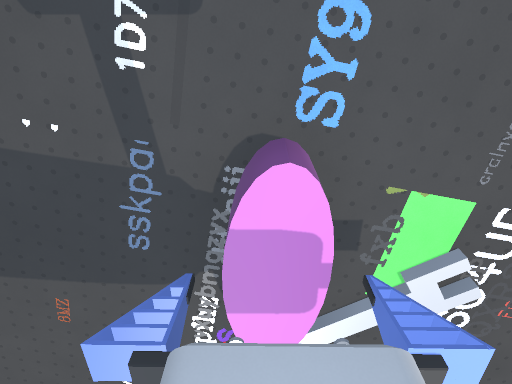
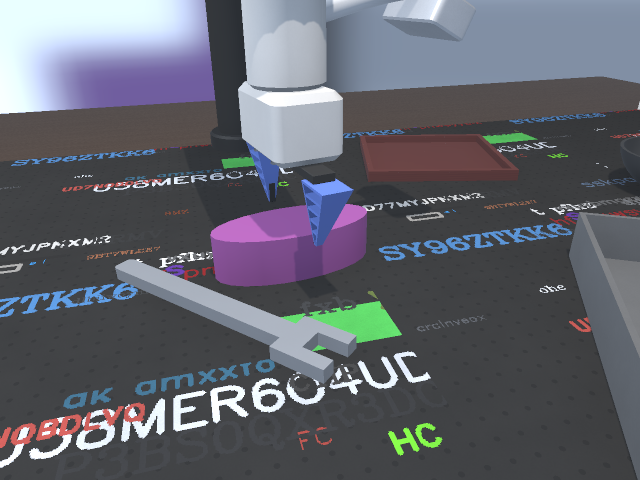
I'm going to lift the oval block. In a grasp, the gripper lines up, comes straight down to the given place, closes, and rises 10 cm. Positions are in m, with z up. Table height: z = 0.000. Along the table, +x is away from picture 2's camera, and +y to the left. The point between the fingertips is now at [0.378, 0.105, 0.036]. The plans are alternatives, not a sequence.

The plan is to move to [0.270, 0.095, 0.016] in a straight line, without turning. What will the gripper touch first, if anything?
The oval block

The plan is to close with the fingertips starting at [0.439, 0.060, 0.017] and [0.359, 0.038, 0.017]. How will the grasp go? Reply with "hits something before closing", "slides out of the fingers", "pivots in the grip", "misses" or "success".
slides out of the fingers

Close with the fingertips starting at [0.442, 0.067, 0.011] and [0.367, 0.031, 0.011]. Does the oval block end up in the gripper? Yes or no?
No

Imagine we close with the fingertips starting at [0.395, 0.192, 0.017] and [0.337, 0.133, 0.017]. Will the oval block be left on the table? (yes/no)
yes

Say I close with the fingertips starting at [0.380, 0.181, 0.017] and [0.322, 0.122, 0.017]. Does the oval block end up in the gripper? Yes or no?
No

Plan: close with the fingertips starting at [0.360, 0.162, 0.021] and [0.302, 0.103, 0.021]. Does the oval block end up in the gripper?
No.

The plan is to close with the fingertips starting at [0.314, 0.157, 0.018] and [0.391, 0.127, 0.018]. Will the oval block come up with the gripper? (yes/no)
no

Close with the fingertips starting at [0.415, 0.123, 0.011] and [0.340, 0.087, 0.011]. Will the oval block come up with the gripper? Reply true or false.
true

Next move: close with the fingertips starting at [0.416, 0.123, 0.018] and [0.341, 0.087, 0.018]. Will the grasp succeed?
Yes

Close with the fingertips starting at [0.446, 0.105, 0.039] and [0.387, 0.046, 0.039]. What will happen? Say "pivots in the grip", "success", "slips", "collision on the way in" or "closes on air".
closes on air
